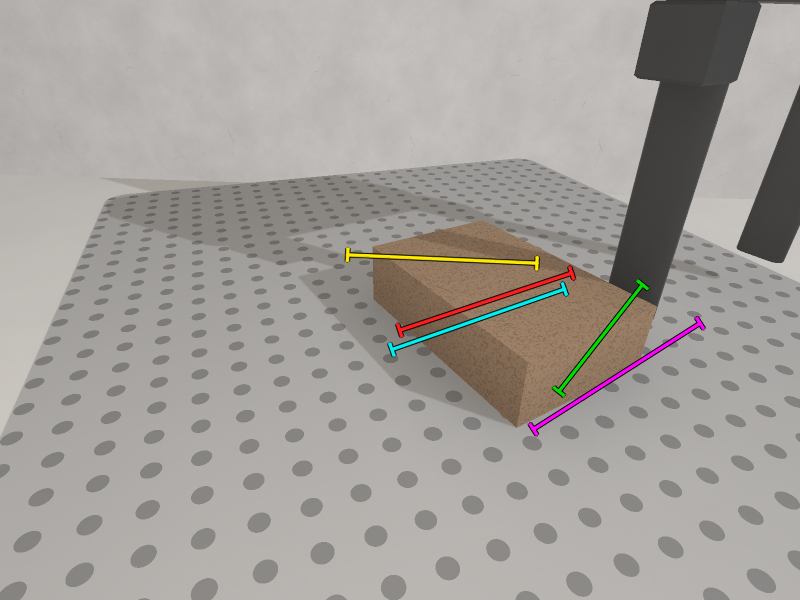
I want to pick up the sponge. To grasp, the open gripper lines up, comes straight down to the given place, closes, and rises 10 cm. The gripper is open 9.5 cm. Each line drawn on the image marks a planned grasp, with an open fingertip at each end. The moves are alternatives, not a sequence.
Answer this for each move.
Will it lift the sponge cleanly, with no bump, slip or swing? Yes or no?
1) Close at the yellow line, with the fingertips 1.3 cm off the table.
No
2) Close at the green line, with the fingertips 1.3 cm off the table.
No
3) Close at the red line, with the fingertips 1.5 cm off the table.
Yes
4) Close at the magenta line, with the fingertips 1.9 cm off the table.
No
